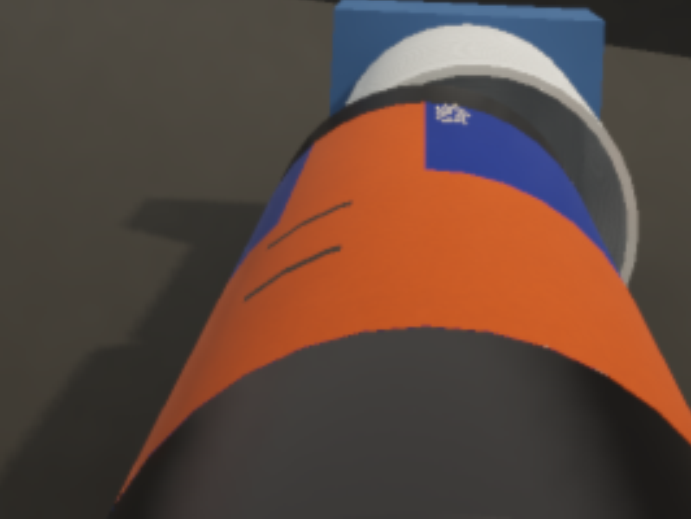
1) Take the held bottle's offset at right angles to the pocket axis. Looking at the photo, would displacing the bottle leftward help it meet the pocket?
No

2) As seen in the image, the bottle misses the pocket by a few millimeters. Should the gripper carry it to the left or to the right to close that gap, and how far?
To the right, 8 mm

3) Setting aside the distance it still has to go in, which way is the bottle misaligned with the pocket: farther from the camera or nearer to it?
Nearer

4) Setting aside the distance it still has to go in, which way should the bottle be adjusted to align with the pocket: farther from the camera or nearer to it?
Farther

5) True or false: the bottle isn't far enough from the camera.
True
